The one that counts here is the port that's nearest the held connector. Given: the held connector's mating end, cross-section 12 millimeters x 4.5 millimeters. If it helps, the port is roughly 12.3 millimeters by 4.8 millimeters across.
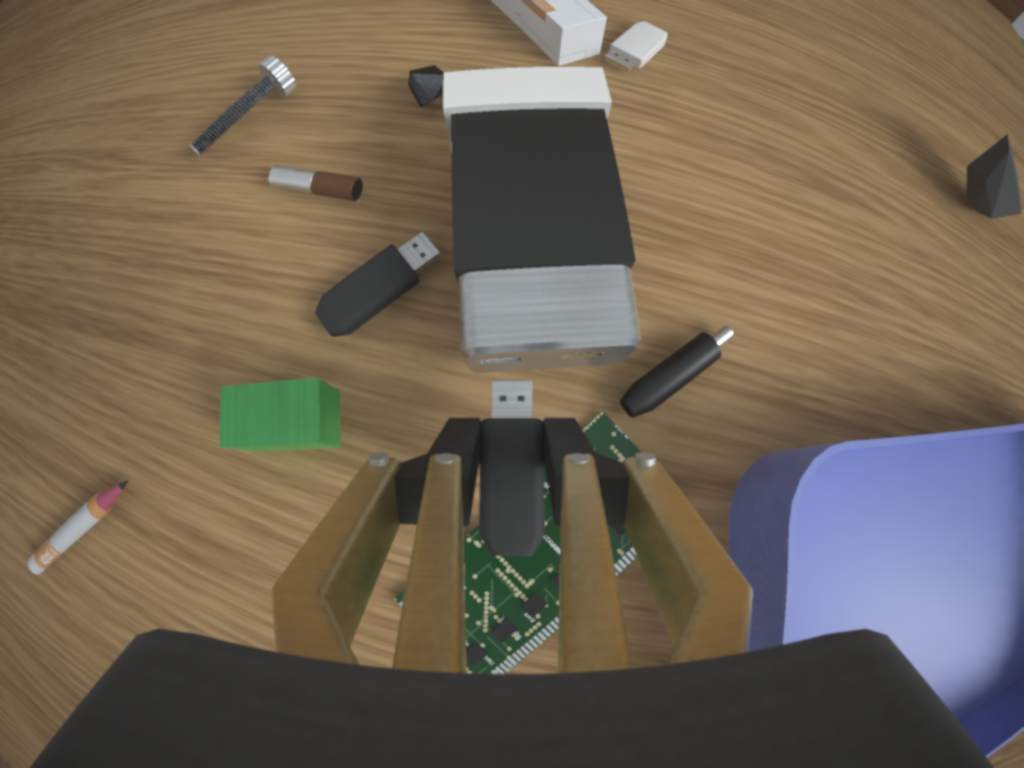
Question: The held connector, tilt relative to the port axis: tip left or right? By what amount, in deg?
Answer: right, 4°
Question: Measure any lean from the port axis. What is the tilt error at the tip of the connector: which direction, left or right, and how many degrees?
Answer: Right, 4°
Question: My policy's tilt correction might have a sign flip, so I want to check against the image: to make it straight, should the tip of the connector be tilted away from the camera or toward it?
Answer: The tip should be tilted toward the camera.
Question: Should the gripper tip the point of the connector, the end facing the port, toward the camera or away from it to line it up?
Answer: Toward the camera
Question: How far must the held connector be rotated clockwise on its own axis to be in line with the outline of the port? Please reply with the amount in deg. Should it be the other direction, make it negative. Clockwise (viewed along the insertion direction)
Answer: 0
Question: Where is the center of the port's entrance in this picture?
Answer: (500, 360)
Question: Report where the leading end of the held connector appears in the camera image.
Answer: (511, 382)
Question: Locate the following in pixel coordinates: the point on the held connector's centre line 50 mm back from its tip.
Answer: (511, 551)
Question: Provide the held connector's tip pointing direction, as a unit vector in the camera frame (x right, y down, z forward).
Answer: [0.00, -0.96, 0.28]
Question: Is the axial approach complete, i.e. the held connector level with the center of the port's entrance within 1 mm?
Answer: no
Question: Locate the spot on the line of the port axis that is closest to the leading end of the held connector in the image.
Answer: (502, 383)
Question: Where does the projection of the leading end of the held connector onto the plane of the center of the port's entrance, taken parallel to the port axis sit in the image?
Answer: (510, 359)
